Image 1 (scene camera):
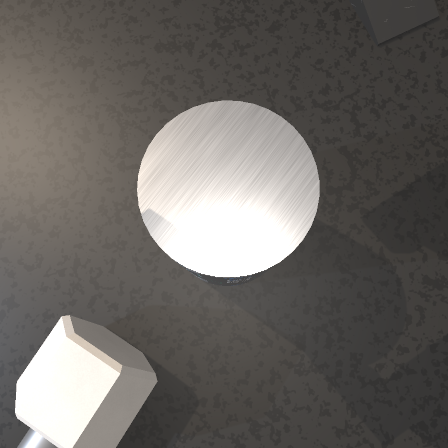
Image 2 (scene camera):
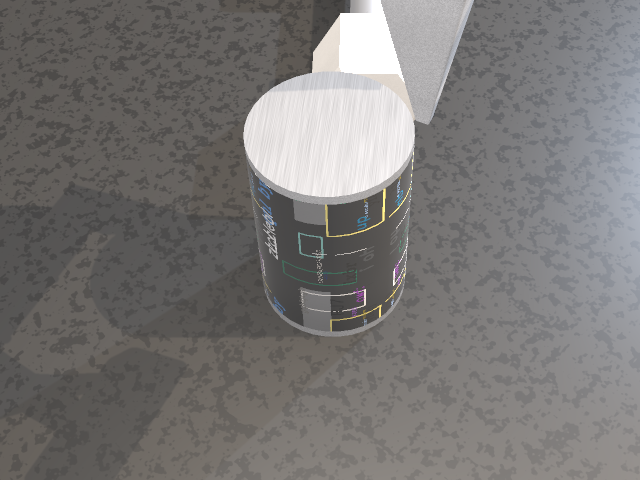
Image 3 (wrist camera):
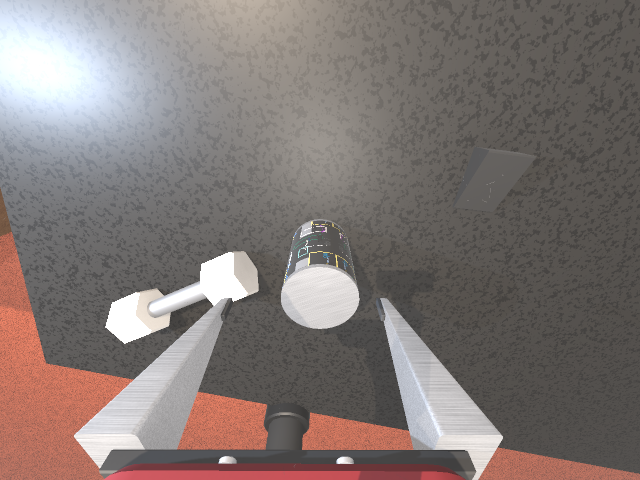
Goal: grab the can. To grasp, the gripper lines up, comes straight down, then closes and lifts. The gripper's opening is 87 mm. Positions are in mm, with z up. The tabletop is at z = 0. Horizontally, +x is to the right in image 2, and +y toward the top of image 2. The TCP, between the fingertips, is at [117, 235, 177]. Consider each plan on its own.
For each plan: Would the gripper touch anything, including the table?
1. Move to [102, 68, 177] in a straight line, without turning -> No
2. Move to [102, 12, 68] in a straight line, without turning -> No
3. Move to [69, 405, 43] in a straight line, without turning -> Yes
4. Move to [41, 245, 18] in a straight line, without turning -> Yes
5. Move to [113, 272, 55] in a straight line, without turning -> Yes
